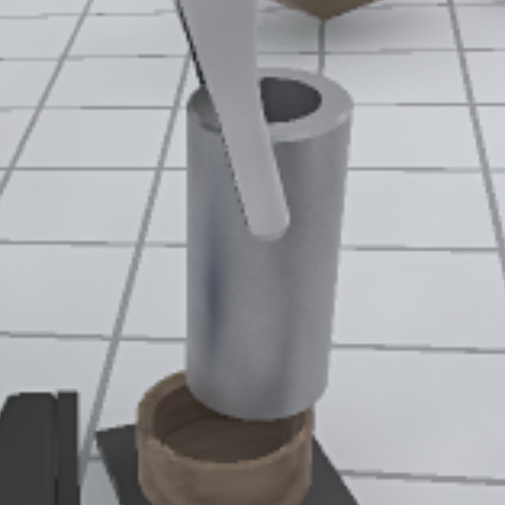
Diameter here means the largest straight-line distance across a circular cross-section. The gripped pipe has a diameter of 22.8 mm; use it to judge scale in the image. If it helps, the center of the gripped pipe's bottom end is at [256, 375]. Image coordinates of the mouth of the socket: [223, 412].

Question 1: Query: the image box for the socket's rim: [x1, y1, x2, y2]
[152, 371, 297, 457]
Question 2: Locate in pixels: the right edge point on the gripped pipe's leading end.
[327, 377]
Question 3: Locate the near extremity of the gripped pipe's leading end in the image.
[256, 419]
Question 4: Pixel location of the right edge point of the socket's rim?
[296, 413]
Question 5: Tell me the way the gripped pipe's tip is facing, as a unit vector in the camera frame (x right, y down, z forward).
[0.09, 0.78, 0.61]
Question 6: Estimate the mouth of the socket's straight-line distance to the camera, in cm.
20.5 cm
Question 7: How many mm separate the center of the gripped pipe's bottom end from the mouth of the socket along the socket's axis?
5.1 mm
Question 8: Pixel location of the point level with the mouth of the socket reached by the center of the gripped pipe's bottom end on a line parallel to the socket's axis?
[255, 400]
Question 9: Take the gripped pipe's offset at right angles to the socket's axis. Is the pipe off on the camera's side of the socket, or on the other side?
the other side
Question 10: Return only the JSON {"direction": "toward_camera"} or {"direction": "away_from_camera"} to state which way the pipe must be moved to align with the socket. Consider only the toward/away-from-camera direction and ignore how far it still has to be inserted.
{"direction": "toward_camera"}
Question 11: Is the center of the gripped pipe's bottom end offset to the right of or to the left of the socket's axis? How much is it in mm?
right, 5.2 mm
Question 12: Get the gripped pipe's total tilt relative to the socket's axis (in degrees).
3°
